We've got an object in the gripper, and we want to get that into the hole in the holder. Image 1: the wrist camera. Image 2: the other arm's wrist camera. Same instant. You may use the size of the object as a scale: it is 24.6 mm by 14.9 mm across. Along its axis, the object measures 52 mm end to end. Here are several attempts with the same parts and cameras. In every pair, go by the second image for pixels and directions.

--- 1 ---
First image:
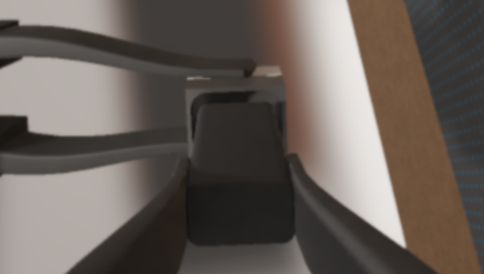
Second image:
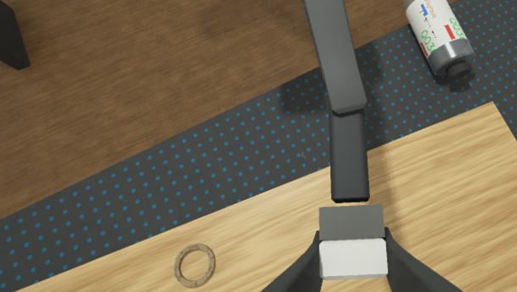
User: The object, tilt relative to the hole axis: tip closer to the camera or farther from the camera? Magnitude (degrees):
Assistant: 0°
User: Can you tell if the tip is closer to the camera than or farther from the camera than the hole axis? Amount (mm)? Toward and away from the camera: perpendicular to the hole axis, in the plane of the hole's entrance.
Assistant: 0.0 mm
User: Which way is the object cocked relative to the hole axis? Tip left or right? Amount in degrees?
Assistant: 0°

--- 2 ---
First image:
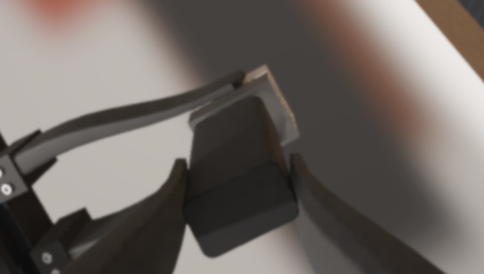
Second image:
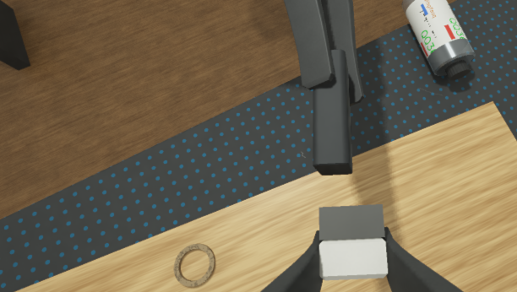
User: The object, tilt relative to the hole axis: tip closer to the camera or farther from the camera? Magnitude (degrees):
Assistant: closer, 2°
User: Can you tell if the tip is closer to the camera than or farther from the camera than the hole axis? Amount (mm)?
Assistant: farther, 0.5 mm
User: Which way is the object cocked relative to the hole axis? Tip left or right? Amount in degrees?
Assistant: 0°
